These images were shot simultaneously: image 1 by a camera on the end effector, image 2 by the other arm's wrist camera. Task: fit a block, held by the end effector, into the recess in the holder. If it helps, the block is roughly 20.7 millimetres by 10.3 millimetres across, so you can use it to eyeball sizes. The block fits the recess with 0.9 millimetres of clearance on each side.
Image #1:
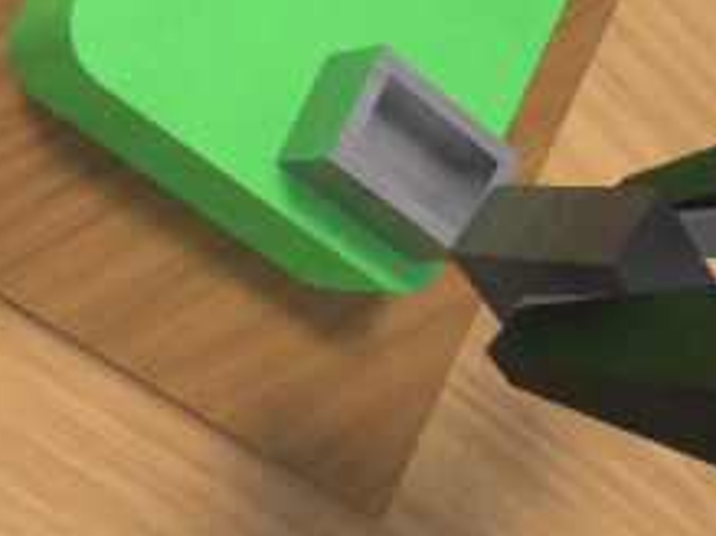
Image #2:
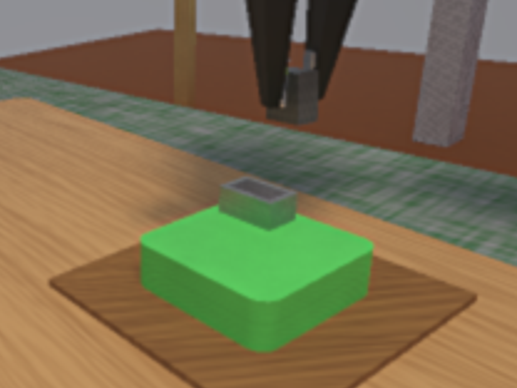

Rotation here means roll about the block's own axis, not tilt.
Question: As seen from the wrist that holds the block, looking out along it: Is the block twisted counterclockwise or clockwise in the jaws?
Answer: counterclockwise
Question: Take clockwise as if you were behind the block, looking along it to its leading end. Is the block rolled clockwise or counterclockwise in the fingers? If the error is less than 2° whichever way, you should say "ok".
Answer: counterclockwise
